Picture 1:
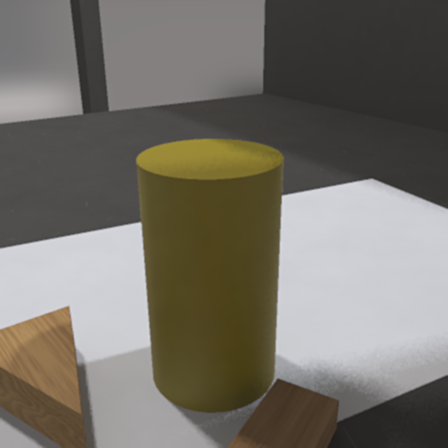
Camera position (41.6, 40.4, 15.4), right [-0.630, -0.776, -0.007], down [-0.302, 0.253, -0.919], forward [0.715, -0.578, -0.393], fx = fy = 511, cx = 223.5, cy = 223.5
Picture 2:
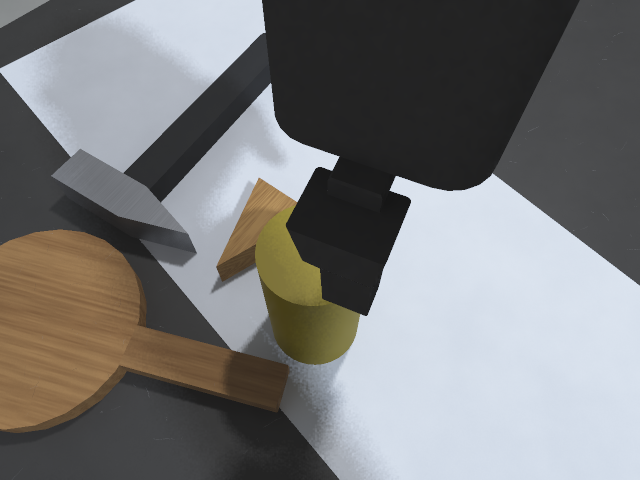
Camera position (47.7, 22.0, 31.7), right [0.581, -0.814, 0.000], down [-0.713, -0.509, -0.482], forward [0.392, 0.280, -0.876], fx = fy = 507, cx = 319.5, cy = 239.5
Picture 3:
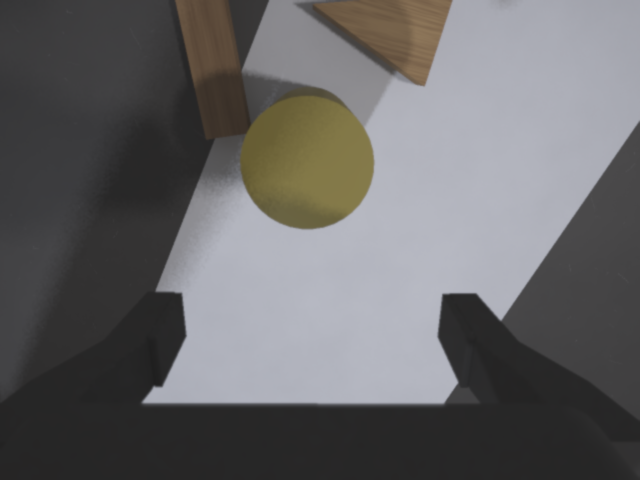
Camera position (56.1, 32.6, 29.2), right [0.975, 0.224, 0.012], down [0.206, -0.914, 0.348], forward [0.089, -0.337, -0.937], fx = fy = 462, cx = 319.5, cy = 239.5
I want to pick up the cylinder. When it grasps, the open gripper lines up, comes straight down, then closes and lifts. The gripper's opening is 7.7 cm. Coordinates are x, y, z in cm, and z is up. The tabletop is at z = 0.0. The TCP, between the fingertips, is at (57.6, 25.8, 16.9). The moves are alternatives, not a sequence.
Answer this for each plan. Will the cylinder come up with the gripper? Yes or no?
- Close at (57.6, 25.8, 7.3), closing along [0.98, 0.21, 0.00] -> No
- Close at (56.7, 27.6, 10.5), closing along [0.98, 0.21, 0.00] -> No
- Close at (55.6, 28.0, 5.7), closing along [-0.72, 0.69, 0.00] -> Yes
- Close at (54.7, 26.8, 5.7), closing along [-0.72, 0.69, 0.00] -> No
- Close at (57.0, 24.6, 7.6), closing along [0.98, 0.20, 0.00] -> No
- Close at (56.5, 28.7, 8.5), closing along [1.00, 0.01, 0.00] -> Yes
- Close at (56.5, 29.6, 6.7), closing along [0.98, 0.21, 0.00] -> Yes
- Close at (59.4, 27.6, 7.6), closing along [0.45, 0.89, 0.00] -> No
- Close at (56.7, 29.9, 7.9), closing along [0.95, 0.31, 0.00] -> Yes
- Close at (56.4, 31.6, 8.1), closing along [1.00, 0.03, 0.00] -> No
